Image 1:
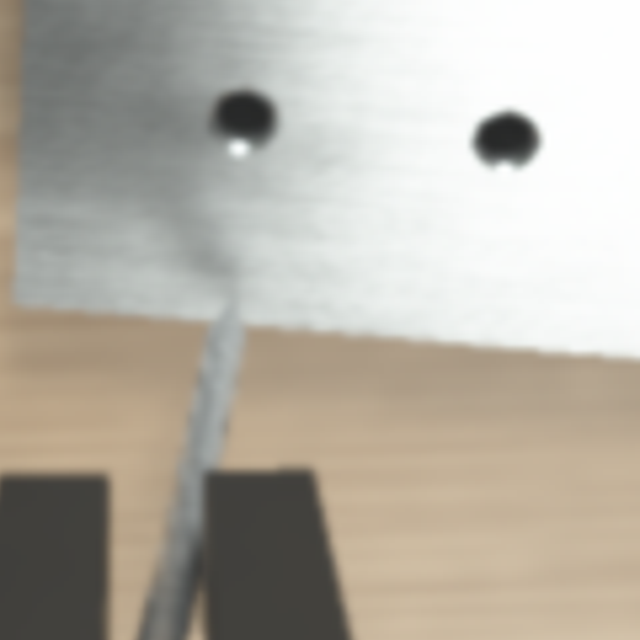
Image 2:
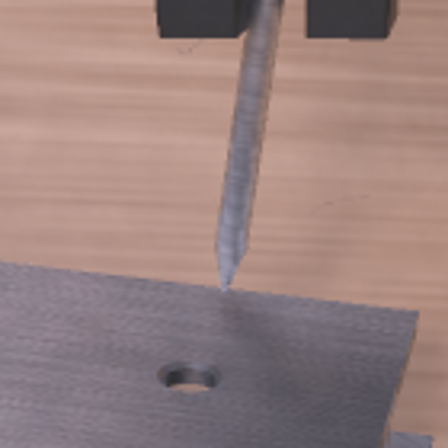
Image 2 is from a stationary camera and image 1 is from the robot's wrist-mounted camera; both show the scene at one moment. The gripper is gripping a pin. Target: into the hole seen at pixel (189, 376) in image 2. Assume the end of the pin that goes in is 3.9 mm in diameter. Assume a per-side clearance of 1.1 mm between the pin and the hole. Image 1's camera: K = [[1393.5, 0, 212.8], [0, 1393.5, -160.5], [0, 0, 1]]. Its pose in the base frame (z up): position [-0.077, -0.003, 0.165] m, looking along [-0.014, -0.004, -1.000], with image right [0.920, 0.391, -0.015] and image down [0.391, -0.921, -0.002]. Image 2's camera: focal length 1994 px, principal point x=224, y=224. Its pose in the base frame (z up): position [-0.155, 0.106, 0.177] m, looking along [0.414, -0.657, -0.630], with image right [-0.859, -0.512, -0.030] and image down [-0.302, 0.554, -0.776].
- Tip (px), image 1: x=234, y=301
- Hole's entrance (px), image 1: x=243, y=119
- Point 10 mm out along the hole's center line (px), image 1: x=242, y=170
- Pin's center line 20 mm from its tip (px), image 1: x=206, y=431
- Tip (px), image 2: x=224, y=291
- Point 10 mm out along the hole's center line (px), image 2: x=192, y=294
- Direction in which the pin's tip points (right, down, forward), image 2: [-0.13, 0.90, 0.41]
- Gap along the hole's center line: 1.2 mm
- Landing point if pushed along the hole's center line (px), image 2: x=223, y=300
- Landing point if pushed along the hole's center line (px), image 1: x=234, y=294
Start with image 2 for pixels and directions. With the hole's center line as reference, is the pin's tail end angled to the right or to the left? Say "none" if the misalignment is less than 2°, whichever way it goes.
Right
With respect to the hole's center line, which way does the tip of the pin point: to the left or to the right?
Left
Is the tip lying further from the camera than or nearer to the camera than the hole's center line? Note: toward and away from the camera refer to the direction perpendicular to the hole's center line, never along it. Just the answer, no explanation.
Further
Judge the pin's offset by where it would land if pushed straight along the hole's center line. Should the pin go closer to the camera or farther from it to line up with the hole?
Closer
